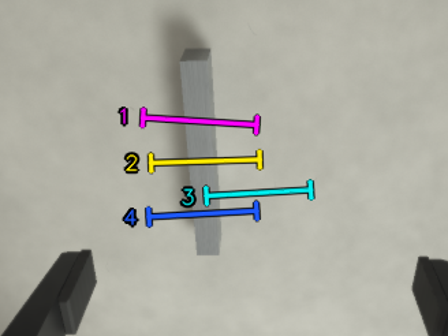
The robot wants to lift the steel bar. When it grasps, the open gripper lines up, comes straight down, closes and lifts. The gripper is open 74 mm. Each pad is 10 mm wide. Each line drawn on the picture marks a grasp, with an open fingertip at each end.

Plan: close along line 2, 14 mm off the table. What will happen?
It's held firmly, and lifts cleanly.
